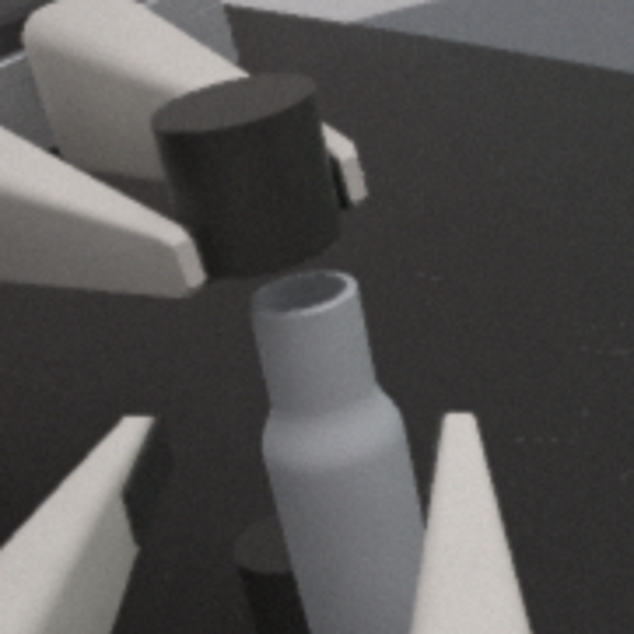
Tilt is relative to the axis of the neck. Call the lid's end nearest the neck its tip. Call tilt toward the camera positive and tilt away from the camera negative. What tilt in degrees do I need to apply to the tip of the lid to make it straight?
+3°
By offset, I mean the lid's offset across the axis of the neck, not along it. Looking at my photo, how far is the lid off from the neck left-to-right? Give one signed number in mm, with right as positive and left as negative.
-3.4 mm
